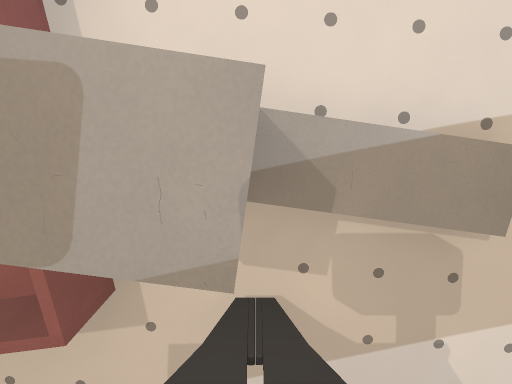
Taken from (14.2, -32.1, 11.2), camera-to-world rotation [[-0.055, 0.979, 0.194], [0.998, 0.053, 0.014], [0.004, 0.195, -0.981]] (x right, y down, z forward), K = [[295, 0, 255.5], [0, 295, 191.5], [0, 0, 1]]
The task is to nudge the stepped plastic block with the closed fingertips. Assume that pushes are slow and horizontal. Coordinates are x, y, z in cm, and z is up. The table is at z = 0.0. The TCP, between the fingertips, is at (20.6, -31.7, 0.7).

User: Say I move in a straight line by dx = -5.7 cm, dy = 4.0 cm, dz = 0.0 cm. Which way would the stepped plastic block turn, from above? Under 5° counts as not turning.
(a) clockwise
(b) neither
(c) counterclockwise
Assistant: c
